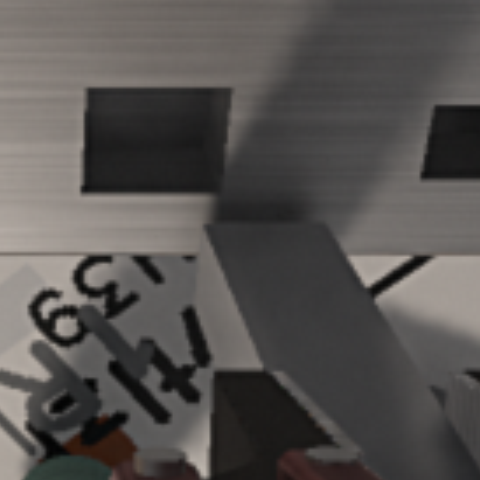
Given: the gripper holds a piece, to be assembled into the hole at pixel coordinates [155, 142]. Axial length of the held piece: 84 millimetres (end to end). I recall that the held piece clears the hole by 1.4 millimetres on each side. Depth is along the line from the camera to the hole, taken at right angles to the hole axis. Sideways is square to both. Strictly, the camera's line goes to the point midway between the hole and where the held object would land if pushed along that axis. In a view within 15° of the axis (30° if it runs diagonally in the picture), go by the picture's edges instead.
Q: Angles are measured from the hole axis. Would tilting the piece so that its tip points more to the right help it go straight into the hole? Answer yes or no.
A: yes

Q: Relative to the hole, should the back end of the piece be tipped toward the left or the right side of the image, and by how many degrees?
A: Toward the left side, 1.8 degrees

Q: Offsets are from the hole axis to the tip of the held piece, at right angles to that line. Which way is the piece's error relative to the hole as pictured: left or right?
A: Right

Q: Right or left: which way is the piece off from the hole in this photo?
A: It's off to the right.

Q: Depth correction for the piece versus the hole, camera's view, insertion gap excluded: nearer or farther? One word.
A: nearer

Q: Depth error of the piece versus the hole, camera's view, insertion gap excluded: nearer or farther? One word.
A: farther
